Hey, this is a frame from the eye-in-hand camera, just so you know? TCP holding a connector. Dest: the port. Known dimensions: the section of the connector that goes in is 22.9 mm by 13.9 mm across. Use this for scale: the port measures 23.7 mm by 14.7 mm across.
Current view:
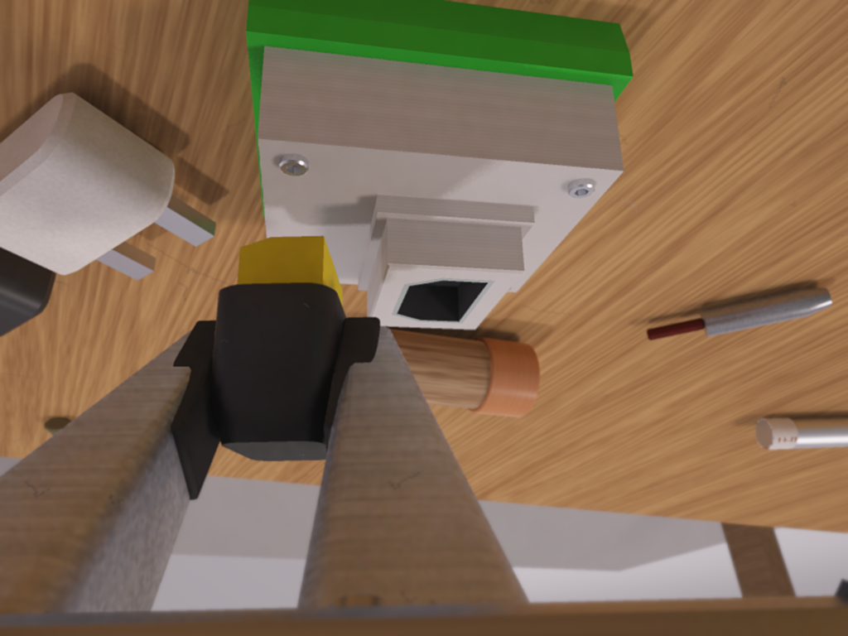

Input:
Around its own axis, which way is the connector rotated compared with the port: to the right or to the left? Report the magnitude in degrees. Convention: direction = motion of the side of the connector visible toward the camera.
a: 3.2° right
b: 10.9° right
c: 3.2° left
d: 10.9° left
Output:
d
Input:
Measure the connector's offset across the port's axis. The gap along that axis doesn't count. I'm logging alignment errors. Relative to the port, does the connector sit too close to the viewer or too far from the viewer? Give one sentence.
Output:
It sits too close to the viewer.
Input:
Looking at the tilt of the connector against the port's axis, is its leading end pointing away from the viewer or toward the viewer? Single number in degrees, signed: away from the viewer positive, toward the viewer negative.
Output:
0.0
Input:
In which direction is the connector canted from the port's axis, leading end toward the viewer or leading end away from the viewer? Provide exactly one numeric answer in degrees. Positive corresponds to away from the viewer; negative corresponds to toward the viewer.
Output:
0.0
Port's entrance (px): (437, 302)
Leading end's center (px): (293, 265)
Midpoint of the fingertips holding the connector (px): (292, 350)
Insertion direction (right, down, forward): [-0.02, -0.95, 0.32]
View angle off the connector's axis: 66.7°
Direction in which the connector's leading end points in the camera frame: [-0.02, -0.95, 0.32]
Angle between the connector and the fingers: 41.0°
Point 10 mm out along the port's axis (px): (439, 348)
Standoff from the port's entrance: 1.2 mm
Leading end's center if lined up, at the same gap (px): (438, 307)
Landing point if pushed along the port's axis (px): (293, 259)
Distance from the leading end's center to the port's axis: 34.0 mm
